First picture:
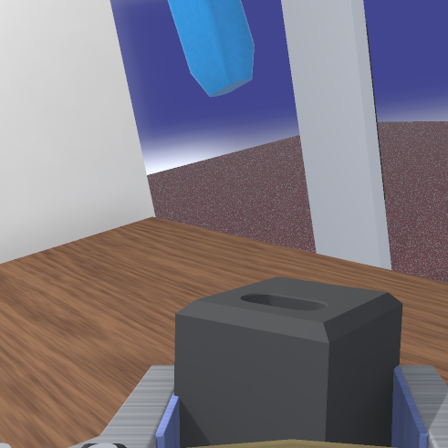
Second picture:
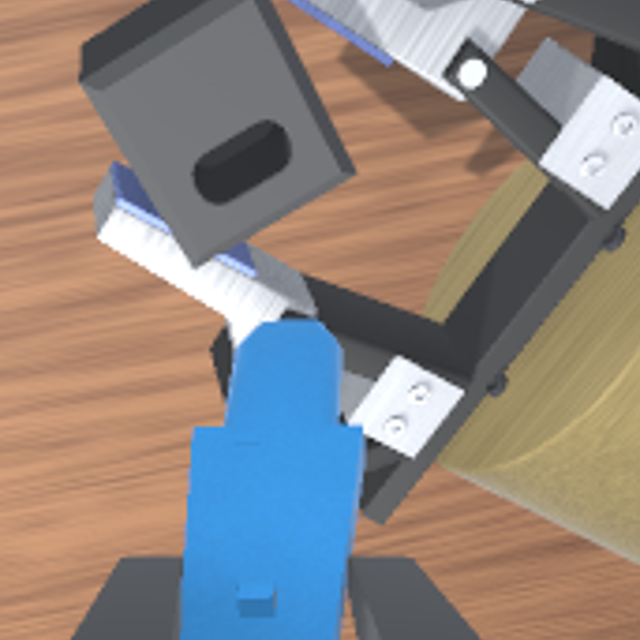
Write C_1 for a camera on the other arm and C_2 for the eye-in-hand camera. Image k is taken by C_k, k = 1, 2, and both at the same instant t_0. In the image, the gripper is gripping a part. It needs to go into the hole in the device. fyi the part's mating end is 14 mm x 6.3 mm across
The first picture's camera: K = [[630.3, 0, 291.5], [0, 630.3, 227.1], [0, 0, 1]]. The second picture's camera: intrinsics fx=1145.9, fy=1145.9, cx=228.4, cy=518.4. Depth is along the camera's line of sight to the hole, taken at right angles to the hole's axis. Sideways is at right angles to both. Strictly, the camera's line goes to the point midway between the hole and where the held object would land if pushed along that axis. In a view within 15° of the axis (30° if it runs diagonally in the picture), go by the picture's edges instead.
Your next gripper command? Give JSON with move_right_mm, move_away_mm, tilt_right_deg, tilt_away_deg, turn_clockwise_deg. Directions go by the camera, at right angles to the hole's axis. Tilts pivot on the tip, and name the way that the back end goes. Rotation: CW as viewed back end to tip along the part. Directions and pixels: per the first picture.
{"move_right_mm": 10.2, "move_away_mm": 8.4, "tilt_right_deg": 19, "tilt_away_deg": -3, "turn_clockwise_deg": -23}
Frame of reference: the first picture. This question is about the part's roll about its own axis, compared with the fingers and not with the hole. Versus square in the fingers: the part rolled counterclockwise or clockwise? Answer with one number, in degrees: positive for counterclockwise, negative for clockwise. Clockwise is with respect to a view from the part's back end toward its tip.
6
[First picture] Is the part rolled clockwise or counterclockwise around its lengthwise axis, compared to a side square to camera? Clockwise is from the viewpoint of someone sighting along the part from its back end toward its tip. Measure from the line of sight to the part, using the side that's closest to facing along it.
Counterclockwise
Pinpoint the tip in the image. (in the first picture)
x=230, y=88
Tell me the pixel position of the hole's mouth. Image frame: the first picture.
x=283, y=301
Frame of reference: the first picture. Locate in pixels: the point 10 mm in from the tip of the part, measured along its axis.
x=211, y=27
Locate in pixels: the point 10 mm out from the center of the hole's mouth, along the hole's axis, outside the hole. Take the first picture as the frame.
x=285, y=246
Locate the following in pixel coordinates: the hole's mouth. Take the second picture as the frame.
x=243, y=163
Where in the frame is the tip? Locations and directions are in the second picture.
x=290, y=333
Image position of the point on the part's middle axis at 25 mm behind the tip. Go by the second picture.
x=277, y=464
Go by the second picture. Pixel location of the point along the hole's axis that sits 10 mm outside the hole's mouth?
x=250, y=180
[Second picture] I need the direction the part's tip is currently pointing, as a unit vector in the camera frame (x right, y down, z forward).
[0.10, -0.73, 0.67]
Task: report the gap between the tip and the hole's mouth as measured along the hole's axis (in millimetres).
36.6
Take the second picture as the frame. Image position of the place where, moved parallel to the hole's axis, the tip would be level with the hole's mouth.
x=258, y=244
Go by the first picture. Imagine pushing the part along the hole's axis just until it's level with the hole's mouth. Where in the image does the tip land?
x=224, y=311
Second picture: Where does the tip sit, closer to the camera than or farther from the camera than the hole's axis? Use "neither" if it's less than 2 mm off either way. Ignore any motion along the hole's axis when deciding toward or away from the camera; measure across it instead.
Farther
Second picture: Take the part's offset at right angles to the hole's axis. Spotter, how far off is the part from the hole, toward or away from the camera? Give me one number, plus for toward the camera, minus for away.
-13.0 mm
